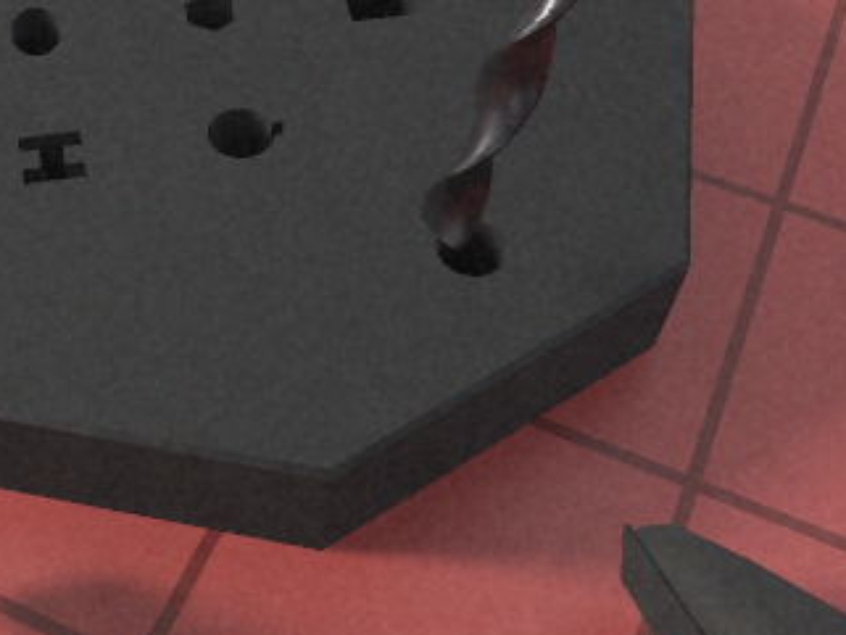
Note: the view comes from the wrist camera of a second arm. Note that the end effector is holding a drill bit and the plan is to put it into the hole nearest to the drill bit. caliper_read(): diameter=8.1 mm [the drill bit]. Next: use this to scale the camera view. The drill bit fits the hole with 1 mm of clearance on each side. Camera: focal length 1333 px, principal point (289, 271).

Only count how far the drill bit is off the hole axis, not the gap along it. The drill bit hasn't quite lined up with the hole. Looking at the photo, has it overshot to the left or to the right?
It has overshot to the left.

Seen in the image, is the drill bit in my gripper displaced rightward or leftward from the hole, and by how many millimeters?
Leftward, 4.5 mm

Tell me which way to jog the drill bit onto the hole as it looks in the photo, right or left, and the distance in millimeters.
Right, 4.5 millimeters

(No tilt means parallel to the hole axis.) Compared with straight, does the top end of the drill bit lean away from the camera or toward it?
away

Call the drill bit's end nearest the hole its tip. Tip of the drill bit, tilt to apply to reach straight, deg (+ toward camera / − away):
-12.4°

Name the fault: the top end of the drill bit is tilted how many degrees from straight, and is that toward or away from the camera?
12.4 degrees away from the camera

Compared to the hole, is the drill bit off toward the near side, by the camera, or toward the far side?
Toward the near side, 5.9 mm.

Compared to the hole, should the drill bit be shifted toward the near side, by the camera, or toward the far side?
Toward the far side, 5.9 mm.

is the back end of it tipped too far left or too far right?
right

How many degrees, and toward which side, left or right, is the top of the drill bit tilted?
10.9 degrees, right
